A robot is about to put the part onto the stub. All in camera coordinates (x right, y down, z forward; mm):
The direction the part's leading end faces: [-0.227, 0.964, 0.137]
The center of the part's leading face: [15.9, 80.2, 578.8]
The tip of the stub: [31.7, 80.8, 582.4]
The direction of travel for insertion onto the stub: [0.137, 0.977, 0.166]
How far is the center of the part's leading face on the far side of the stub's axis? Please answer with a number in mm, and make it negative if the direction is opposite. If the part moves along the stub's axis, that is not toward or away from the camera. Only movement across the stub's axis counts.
-3.5
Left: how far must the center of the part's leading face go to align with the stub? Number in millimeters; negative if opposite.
-15.5
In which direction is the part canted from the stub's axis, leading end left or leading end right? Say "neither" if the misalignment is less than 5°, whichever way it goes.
left
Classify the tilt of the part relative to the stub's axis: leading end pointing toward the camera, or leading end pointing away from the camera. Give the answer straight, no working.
toward
